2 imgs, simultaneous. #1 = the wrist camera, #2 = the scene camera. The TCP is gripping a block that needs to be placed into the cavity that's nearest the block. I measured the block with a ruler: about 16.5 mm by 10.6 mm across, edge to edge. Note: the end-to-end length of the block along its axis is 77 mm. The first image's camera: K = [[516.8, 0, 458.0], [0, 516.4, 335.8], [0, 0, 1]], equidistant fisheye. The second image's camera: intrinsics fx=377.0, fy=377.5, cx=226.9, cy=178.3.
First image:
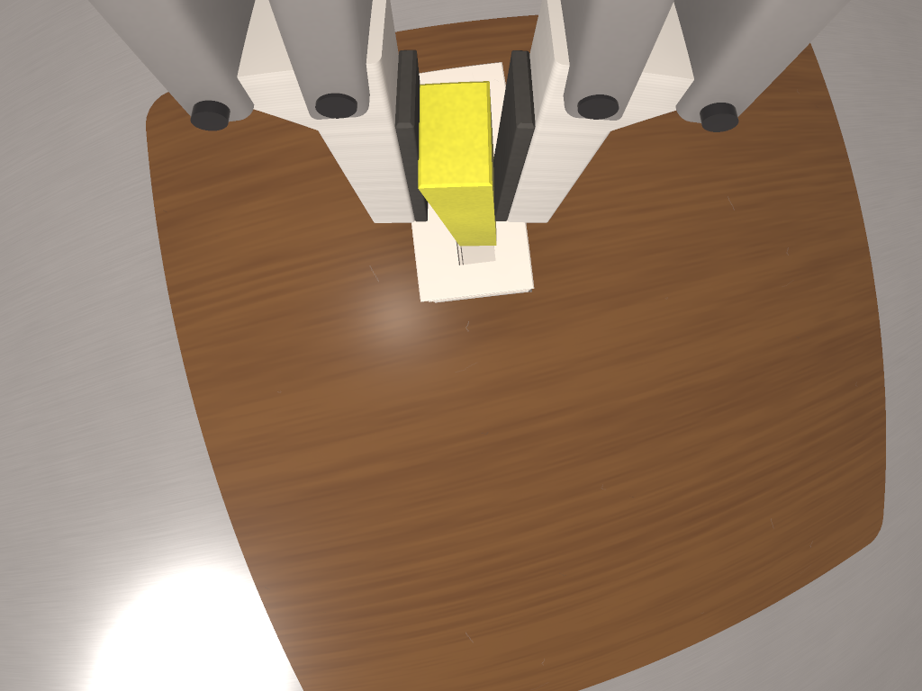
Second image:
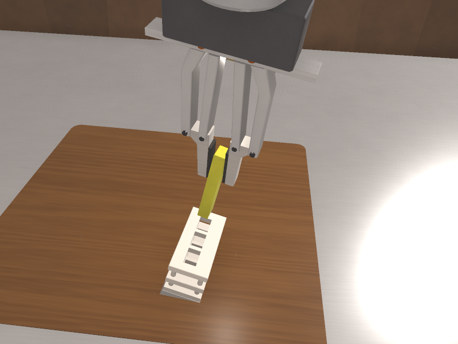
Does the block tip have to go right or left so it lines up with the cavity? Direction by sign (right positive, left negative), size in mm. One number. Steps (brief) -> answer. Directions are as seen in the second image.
Tip at (205, 212), cavity at (204, 224)
Gap along the axis ≈ 19.9 mm
Pushed straight in, it lands at (201, 225)
Its miss has a component of 2.4 px left
Scale that way ≈ 0.98 px/mm
Offset = 2.4 / 0.98 = 2.4 mm
Answer: 2.4
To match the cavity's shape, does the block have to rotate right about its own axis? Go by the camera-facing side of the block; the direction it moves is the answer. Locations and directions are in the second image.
yes
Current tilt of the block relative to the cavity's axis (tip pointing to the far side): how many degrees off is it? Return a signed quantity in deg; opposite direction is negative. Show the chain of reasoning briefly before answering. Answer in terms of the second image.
If it were straight, the block would be seen about 44° from end-on
It's seen about 44° from end-on
Its rear end leans 44 - 44 = 0°
Answer: 0
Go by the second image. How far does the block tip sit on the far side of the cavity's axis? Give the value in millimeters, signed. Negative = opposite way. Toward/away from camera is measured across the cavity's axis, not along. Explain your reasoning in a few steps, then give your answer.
Tip at (205, 212), cavity at (204, 224)
Gap along the axis ≈ 19.9 mm
Pushed straight in, it lands at (201, 225)
Its miss has a component of 1.7 px to the near side
Scale that way ≈ 0.73 px/mm
Offset = 1.7 / 0.73 = 2.3 mm
Answer: -2.3
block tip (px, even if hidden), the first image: (477, 217)
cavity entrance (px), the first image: (474, 235)
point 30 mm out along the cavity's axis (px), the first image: (468, 221)
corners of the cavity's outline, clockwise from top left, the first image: (452, 211), (489, 207), (495, 260), (459, 265)
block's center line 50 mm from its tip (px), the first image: (466, 176)
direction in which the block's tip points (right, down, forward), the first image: [0.08, -0.06, 0.99]
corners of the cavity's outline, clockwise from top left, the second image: (200, 216), (211, 219), (207, 232), (196, 228)
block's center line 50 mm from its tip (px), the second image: (216, 174)
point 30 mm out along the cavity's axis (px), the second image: (210, 204)
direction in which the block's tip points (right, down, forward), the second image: [-0.23, 0.73, 0.64]
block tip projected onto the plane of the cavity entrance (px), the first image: (480, 227)
